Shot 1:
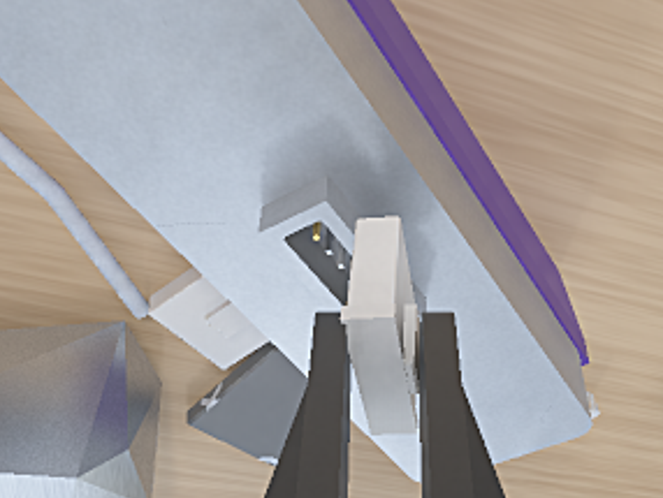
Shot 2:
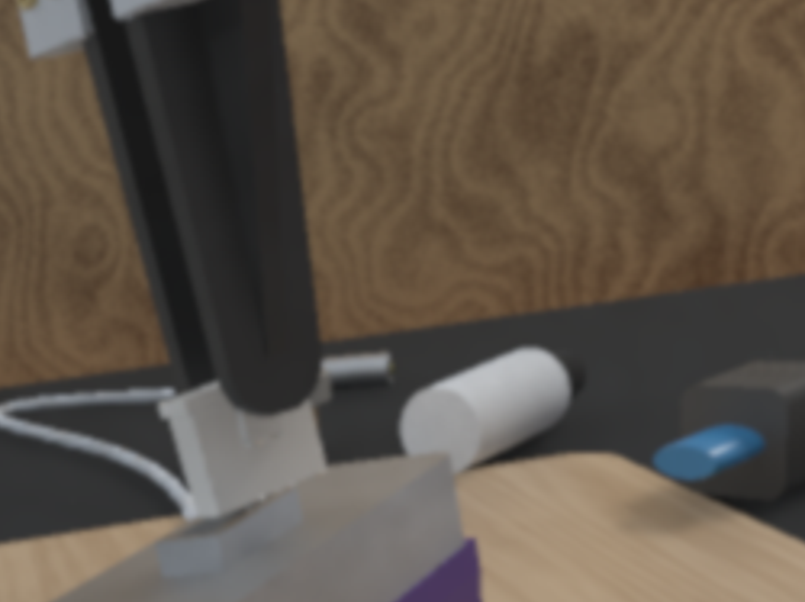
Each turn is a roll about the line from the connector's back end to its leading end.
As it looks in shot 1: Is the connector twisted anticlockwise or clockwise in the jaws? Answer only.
Anticlockwise

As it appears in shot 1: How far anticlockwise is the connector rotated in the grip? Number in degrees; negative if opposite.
+8.0

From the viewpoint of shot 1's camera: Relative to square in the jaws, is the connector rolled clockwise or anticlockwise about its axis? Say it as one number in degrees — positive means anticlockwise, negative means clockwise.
+8.0

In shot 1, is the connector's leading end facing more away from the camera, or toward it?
Away
